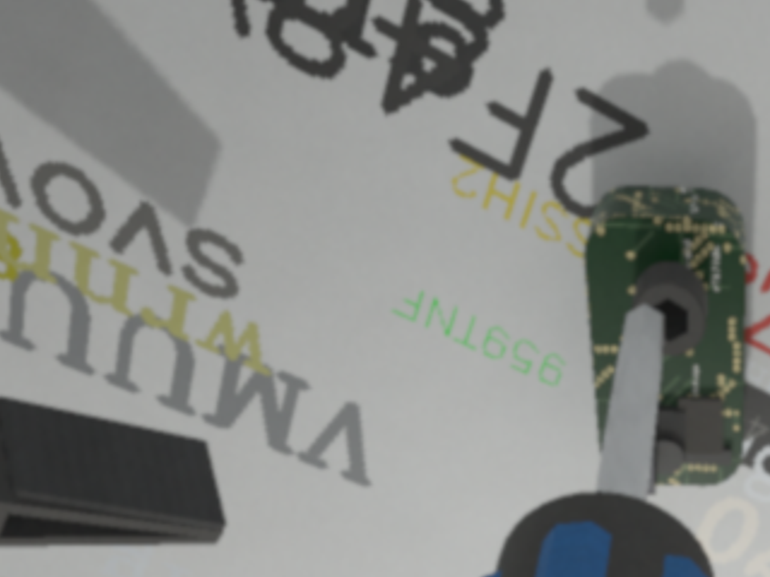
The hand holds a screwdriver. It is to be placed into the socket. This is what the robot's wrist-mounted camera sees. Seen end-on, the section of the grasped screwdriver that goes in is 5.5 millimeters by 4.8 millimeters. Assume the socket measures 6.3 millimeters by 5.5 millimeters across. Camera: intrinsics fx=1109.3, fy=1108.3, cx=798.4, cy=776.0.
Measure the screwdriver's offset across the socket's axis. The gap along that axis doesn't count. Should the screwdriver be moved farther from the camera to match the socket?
Yes
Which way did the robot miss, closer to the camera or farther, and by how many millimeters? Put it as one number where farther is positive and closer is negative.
-2.2 mm
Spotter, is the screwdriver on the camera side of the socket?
Yes
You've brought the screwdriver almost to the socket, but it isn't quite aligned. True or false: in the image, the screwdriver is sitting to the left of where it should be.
True
